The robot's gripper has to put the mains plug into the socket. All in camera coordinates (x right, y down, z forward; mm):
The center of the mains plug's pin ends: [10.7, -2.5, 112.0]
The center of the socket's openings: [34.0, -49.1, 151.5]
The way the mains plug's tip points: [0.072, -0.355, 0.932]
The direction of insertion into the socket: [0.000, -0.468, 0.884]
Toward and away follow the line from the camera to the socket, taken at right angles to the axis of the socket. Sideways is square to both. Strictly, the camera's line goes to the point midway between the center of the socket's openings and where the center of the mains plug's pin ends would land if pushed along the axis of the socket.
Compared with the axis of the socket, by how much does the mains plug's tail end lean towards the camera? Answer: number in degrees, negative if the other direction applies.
8
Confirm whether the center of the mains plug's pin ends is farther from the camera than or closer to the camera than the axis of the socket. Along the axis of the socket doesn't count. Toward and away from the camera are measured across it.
farther
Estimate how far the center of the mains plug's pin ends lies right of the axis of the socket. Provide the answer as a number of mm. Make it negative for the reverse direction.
-31.5
